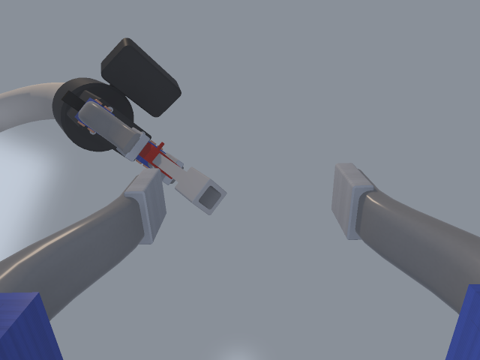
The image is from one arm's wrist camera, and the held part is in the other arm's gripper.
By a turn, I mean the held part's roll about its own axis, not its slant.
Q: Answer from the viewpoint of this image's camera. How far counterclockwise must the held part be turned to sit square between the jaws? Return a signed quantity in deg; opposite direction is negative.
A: 2

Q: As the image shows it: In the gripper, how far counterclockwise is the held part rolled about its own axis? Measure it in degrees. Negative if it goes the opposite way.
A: -2

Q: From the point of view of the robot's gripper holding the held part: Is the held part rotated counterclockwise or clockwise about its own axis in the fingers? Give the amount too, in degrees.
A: 2 degrees counterclockwise
